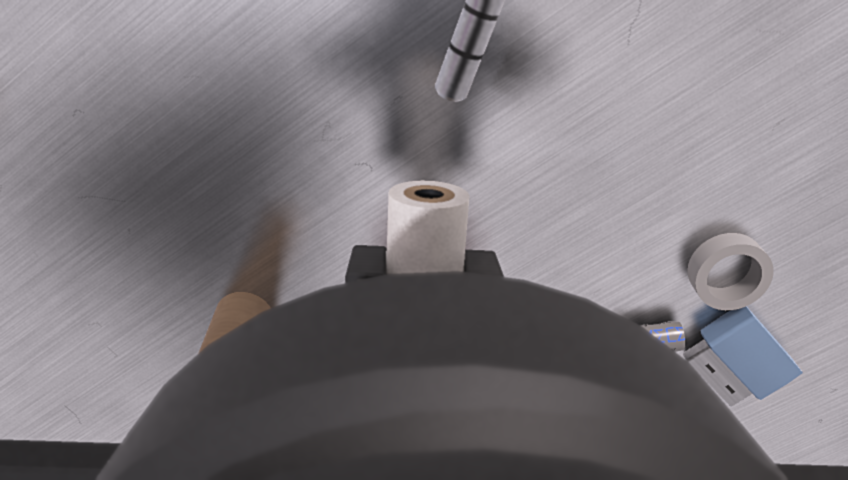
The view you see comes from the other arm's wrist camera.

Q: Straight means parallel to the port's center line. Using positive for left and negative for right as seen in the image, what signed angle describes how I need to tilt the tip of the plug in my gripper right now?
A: -16°
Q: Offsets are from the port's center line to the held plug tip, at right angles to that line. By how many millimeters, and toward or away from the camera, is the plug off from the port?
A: 10.9 mm toward the camera.
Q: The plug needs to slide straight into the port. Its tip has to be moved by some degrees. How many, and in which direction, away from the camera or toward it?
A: 11 degrees, toward the camera.
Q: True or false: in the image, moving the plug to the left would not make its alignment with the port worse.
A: True
